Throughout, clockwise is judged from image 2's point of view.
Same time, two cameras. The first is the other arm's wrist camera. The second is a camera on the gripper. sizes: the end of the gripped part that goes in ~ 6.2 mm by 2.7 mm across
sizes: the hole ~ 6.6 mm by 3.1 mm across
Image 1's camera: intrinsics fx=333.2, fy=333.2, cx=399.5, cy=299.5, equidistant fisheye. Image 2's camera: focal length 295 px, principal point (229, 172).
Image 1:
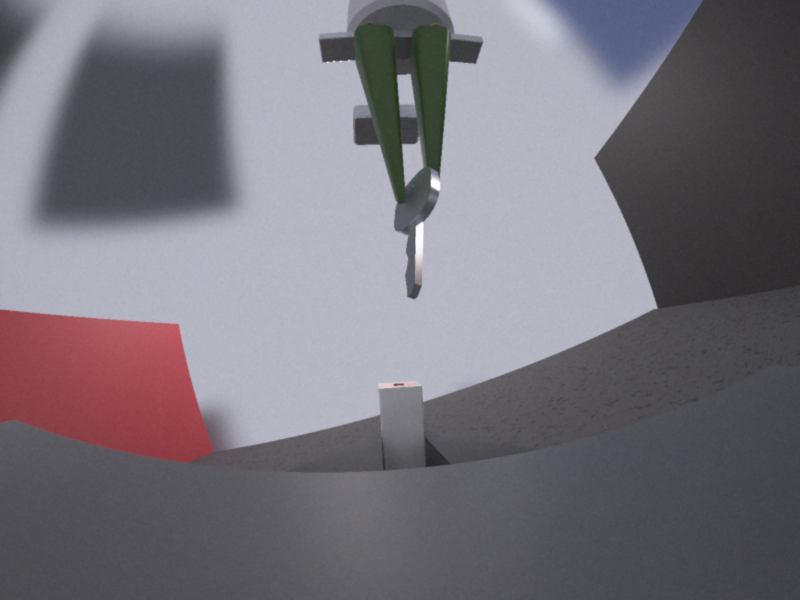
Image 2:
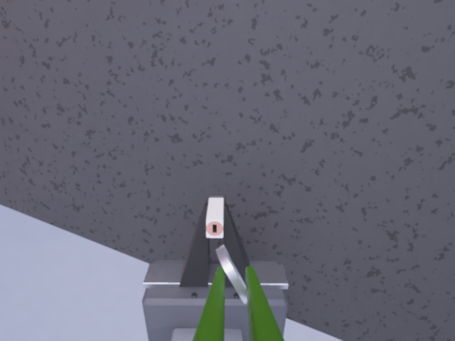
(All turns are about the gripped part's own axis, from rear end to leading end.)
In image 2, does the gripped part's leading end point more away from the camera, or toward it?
Away
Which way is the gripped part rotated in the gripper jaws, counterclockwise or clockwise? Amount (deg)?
30° counterclockwise
